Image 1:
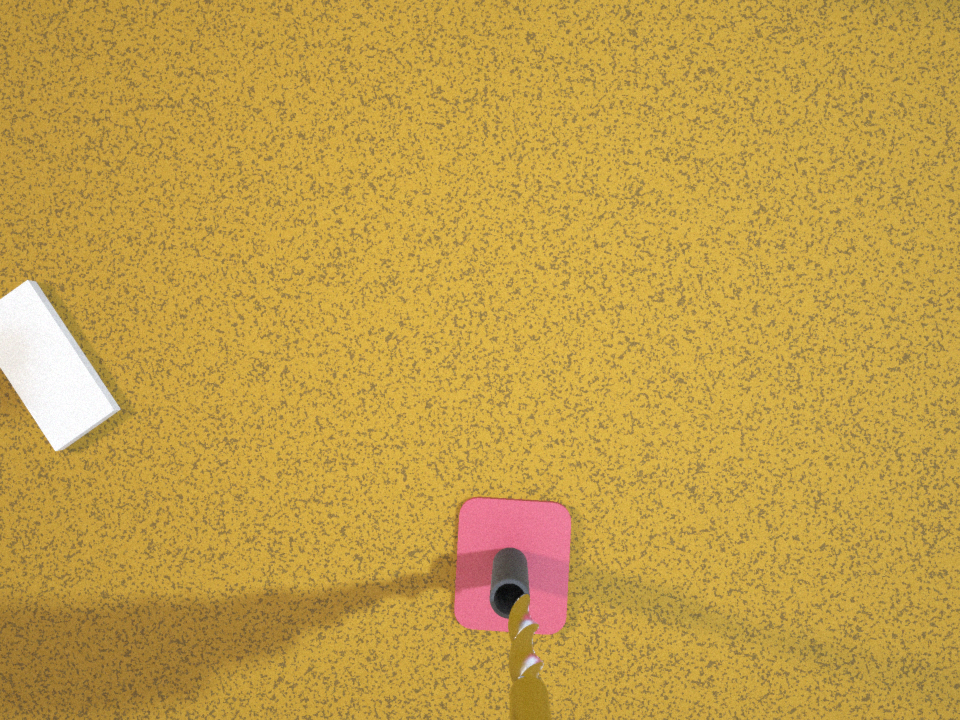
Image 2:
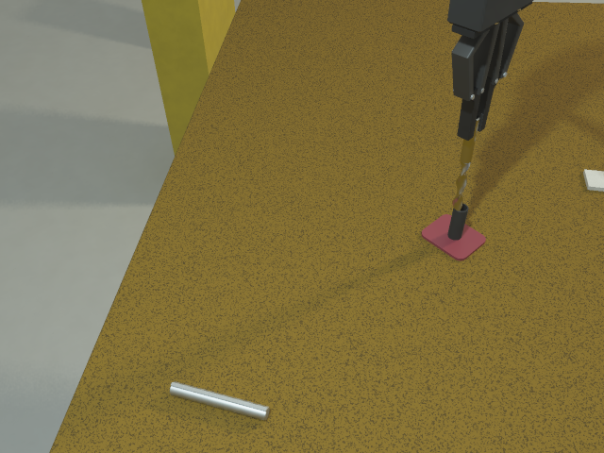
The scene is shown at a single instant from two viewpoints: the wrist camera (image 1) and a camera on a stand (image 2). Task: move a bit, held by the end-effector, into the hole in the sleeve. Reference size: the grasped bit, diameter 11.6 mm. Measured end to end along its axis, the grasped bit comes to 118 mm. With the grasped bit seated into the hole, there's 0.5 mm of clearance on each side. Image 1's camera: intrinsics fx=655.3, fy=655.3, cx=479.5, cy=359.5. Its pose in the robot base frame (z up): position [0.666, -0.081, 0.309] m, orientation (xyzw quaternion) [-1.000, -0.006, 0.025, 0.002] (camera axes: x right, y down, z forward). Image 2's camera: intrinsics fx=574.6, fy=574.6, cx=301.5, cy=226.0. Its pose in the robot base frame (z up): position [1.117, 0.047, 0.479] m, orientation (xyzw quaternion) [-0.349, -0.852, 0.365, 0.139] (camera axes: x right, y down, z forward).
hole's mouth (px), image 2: [461, 207]
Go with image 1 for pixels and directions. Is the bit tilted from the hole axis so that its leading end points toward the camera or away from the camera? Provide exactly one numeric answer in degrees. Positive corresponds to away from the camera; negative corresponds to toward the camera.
-1.2
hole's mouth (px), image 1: [509, 599]
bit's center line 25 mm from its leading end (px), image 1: [524, 634]
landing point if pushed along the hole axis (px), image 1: [522, 606]
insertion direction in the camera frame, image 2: [0.02, 0.72, 0.70]
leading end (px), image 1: [522, 607]
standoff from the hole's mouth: 0 mm
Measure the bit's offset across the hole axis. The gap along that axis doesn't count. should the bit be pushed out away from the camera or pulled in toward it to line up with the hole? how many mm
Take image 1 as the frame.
pulled in toward the camera, 3 mm
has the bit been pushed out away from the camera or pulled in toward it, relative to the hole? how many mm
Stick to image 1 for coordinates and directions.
pushed out away from the camera, 3 mm
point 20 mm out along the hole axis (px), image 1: [509, 618]
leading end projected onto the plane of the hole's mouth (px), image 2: [456, 208]
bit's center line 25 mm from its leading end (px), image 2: [459, 190]
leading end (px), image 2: [456, 207]
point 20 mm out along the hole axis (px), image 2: [464, 193]
